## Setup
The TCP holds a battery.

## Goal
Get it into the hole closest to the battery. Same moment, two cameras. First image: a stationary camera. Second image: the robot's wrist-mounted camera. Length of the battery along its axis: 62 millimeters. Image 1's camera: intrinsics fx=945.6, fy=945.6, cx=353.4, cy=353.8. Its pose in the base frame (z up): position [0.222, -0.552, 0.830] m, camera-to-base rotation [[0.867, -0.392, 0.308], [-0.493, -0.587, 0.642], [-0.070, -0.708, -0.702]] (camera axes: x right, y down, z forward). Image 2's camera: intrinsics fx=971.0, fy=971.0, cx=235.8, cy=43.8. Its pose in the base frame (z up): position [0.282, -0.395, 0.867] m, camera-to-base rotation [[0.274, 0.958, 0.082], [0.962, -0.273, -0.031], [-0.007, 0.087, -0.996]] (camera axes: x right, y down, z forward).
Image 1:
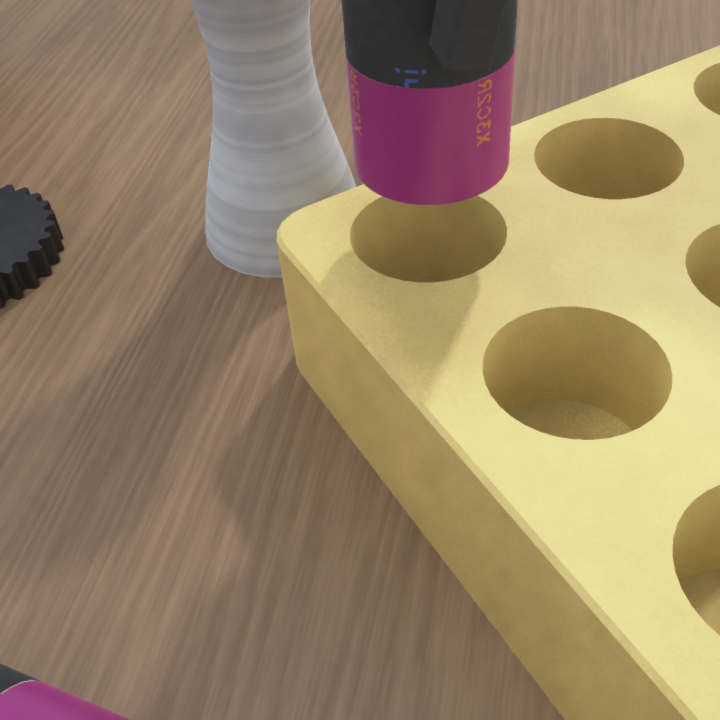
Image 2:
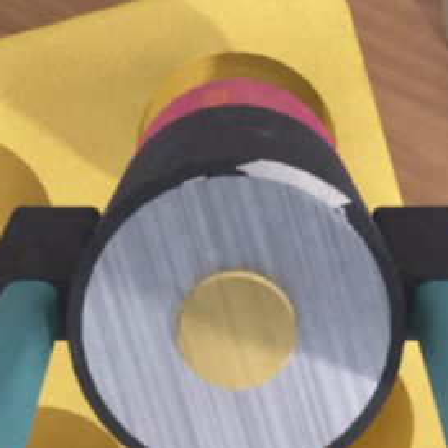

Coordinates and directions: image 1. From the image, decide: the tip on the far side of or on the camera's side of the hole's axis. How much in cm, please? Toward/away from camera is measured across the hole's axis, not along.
0.03 cm to the far side
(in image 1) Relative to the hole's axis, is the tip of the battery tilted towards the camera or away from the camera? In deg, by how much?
0 degrees
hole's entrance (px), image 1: (427, 231)
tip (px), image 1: (431, 161)
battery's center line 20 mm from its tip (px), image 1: (430, 75)
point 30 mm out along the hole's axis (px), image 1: (425, 115)
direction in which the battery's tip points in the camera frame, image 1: [0.07, 0.71, 0.70]
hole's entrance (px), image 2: (236, 151)
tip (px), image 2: (236, 181)
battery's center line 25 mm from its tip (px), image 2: (236, 224)
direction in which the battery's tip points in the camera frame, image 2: [0.00, -0.09, 1.00]
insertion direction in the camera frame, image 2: [0.01, -0.09, 1.00]
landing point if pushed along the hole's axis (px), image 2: (237, 157)
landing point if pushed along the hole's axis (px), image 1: (432, 230)
